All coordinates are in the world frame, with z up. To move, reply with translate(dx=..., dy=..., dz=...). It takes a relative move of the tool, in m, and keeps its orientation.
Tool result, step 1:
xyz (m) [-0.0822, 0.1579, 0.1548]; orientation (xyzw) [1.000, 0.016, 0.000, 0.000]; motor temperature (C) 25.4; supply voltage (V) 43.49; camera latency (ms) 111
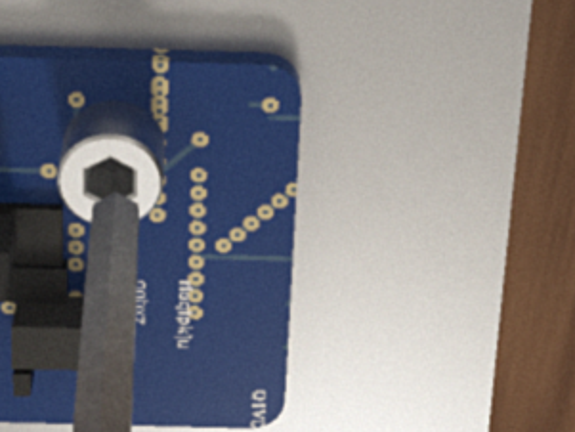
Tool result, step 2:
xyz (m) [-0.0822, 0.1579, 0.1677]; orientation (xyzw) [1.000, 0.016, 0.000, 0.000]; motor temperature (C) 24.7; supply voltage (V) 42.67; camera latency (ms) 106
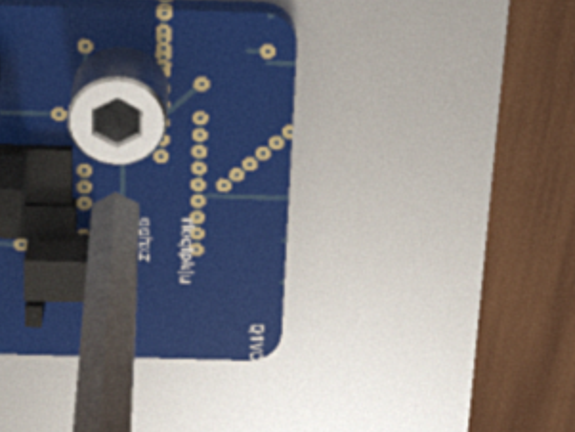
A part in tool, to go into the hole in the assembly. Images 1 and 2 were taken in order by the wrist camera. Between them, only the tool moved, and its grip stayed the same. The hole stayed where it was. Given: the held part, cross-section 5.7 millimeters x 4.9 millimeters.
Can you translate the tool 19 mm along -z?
translate(dx=0.0000, dy=0.0000, dz=-0.0190)
